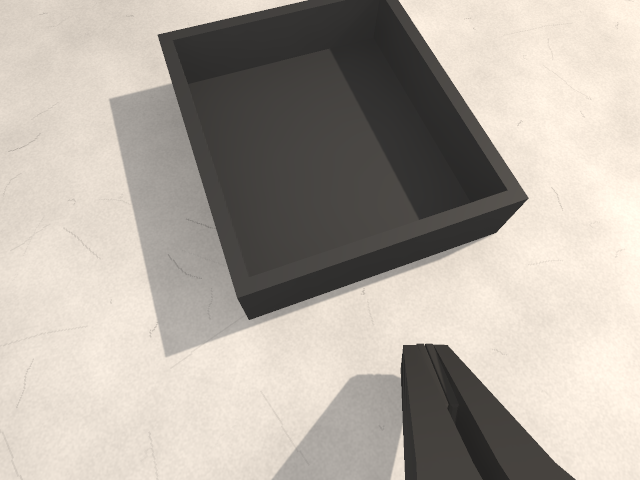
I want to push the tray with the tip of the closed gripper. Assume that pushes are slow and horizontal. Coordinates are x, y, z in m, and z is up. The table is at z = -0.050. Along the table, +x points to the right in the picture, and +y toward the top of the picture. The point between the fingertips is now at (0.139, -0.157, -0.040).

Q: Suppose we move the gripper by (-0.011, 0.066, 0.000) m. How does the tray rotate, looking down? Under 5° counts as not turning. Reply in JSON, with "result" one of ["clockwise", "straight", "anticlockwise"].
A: {"result": "anticlockwise"}
